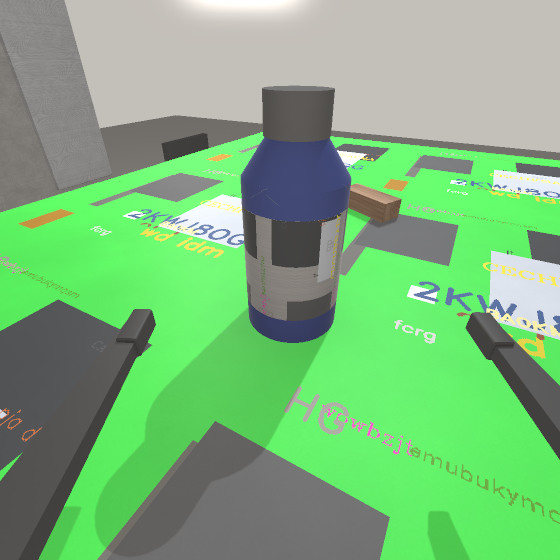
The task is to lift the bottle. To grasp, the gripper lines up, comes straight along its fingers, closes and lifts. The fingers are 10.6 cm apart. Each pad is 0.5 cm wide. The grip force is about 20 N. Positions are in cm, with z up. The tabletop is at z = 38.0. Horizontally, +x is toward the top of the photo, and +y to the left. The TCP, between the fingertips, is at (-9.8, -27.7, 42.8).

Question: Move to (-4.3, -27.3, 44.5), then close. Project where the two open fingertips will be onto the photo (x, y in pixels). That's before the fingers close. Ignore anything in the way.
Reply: (176, 207) and (412, 209)

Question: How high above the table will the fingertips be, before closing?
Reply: 6.5 cm

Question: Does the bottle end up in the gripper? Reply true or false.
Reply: true

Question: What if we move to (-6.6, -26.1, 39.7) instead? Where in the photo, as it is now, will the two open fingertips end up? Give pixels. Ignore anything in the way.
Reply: (154, 322) and (380, 325)

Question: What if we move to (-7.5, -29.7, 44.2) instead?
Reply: (219, 248) and (504, 251)

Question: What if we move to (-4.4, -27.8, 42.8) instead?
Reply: (190, 244) and (414, 245)

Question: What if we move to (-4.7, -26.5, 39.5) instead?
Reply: (174, 301) and (377, 303)
